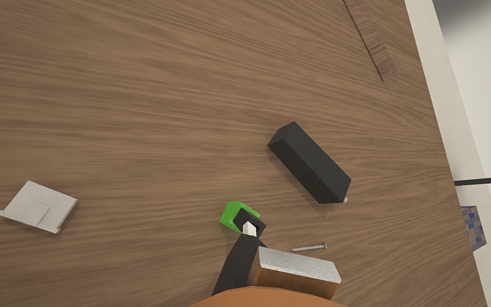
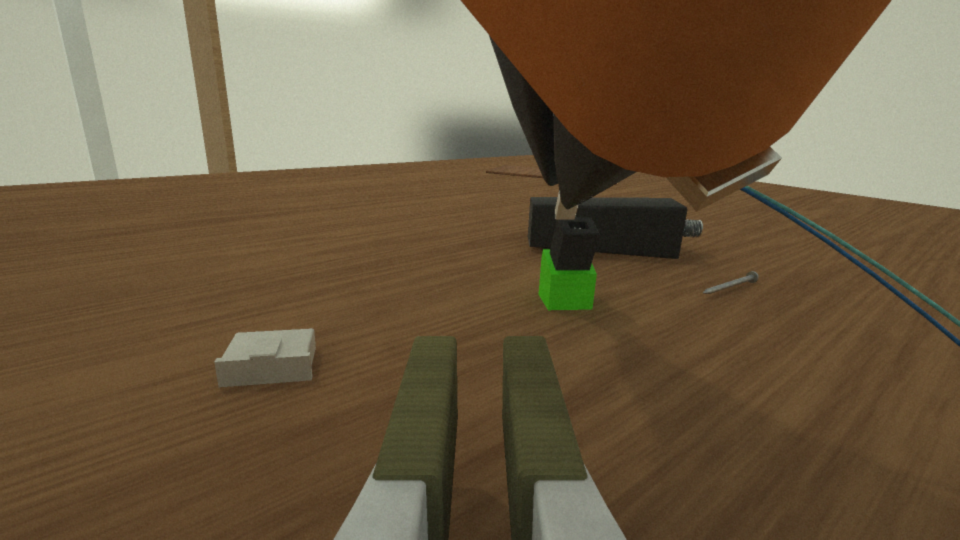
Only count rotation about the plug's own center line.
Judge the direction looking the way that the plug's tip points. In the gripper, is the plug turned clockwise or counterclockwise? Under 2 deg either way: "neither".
clockwise
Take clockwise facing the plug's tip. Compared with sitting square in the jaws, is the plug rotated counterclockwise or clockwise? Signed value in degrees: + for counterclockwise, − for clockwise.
30
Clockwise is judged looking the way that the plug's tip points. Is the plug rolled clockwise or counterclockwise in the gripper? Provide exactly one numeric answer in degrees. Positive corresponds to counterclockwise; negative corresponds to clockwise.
-30
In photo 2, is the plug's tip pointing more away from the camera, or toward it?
away
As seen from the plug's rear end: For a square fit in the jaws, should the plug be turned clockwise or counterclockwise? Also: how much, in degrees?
counterclockwise, 30 deg
